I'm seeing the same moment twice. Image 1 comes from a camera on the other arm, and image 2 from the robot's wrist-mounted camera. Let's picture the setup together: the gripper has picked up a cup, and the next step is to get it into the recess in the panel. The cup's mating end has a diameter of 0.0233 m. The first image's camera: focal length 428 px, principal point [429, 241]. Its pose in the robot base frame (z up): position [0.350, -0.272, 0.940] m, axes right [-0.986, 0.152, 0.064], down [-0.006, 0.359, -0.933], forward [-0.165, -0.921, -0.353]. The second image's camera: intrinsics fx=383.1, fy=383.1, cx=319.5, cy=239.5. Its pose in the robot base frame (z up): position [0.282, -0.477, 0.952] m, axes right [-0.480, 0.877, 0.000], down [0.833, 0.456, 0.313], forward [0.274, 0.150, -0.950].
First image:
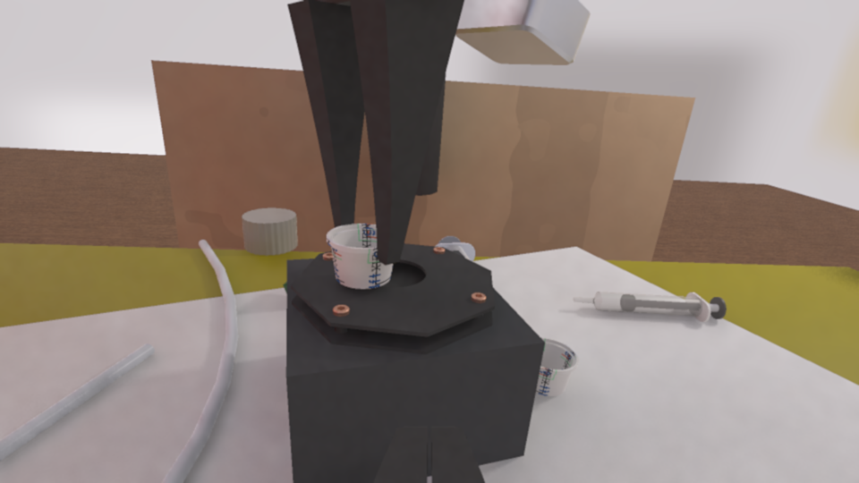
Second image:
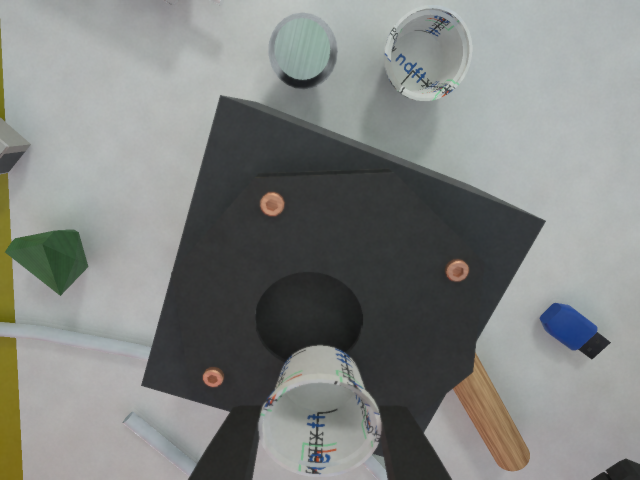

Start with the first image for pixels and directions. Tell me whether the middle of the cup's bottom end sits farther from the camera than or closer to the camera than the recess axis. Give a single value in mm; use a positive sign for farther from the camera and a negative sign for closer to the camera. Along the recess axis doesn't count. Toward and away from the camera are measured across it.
-12
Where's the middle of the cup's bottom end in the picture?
[363, 276]
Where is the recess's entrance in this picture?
[392, 272]
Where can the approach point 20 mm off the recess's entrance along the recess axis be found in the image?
[394, 231]
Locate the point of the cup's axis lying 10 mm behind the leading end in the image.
[363, 255]
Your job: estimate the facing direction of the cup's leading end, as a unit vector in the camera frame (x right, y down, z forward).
[-0.06, 0.93, 0.35]
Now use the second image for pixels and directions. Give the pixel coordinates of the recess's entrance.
[308, 321]
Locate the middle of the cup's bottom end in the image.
[319, 379]
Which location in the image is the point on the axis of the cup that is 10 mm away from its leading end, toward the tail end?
[319, 404]
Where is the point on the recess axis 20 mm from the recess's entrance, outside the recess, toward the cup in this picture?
[306, 365]
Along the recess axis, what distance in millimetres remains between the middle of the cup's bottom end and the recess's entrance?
3 mm
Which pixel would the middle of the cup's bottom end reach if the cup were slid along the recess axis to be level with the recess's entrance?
[319, 372]
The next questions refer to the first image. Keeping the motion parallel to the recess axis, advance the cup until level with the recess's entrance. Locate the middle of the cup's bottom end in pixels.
[363, 283]
